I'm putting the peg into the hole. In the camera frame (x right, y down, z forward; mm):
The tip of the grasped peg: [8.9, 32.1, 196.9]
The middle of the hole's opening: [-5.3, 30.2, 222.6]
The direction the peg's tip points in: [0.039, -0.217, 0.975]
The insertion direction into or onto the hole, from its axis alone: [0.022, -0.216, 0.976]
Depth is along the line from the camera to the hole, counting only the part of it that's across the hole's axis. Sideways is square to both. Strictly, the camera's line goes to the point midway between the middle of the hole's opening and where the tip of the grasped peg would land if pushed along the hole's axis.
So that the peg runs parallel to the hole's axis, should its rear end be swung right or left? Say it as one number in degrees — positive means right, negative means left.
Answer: 1
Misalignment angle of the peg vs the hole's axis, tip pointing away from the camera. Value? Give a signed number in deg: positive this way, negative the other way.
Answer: 0
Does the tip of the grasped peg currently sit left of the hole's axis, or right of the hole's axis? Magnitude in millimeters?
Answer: 14.6 mm right
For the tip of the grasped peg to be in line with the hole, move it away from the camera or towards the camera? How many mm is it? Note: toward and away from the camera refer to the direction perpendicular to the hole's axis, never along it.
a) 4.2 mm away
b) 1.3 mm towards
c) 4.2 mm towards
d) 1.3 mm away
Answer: a
